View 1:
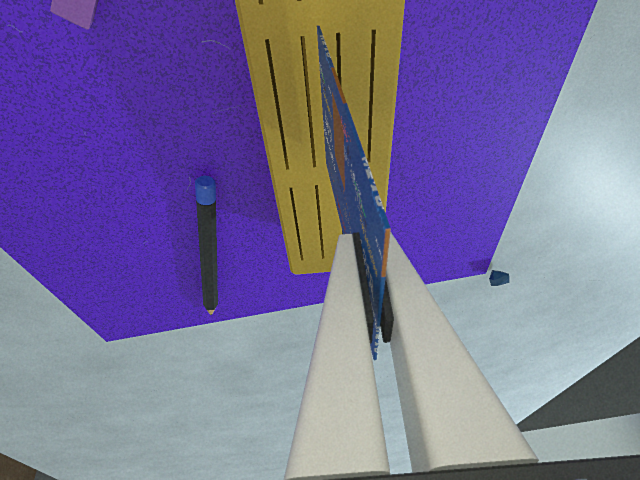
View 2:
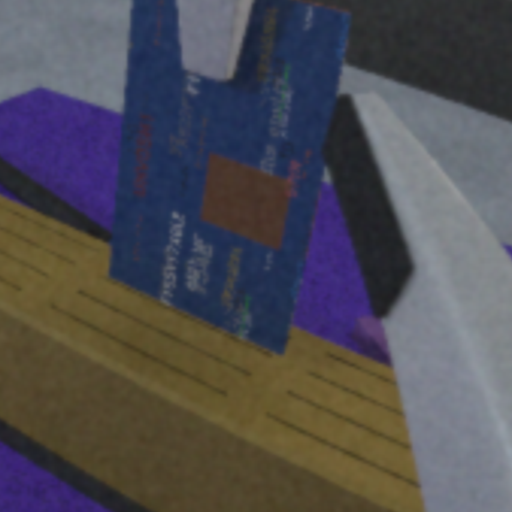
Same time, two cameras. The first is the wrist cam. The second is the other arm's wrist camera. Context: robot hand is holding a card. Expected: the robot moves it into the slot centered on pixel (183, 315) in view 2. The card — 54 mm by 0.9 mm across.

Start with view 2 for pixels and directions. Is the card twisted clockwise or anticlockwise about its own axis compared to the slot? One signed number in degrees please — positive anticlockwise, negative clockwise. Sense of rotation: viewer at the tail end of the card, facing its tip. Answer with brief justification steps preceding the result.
Across its tip, its midline runs from (112, 278) to (278, 354)
Matched to the slot, that would run from (112, 278) to (278, 354)
So it's rolled about 0°
So: 0

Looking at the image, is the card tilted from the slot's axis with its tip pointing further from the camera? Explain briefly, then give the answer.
If it were straight, the card would be seen about 60° from end-on
It's seen about 56° from end-on
Its tail end leans 60 - 56 = 4° nearer to the camera, so its tip points further from the camera
So: Yes

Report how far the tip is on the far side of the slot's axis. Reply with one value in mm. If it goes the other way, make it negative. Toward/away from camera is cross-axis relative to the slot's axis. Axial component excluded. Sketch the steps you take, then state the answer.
View 2: tip at (191, 314), slot at (183, 315)
View 1: tip at (323, 104), slot at (309, 110)
Let g be the gap along the axis, d the offset away from view 2's camera, and s the offset to the right in view 2
s ≈ 2.1 mm
In view 2 it looks 0.5 mm out along the axis: 0.87 g + 0.5 d = 0.5
In view 1 it looks 5.1 mm across the axis (right is positive): -0.89 d - 0.45 s = 5.1
Solving: g = 4.5 mm, d = -6.8 mm
So: -6.8

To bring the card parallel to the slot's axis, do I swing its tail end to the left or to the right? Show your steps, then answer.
Tip at (191, 314)
50 mm back along its center line: (218, 136)
If it were straight, that would be at (227, 132)
The difference has a component of 8.2 px to the left
At about 4.25 px/mm, that's 8.2 / 4.25 = 1.9 mm
Its tail end leans asin(1.9 / 50) = 2° that way, so its tip points to the right
So: Right
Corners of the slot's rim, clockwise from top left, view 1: (300, 39), (304, 38), (316, 165), (312, 165)
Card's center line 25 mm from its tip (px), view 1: (334, 145)
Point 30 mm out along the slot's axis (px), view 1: (313, 160)
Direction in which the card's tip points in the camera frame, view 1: [-0.14, -0.75, 0.64]
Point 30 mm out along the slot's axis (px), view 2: (203, 214)
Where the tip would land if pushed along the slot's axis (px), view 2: (188, 329)
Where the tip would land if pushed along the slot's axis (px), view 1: (322, 97)

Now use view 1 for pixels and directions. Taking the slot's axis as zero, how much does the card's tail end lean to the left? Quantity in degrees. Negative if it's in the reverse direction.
-5

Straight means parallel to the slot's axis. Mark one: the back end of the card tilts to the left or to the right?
right
